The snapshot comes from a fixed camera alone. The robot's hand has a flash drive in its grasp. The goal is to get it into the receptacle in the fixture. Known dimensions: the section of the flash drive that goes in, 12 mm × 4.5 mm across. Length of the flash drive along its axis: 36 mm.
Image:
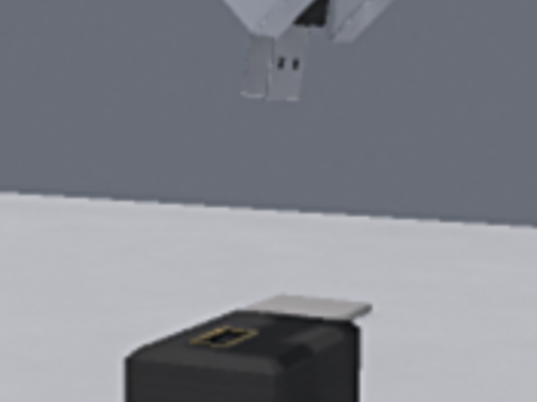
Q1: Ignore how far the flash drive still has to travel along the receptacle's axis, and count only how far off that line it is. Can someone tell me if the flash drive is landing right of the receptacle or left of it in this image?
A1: It's landing right of it.
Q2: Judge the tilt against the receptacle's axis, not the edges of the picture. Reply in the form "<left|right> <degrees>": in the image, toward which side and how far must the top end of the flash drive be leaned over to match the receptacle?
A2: left 7
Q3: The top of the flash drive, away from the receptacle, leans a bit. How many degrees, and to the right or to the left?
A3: 7° to the right
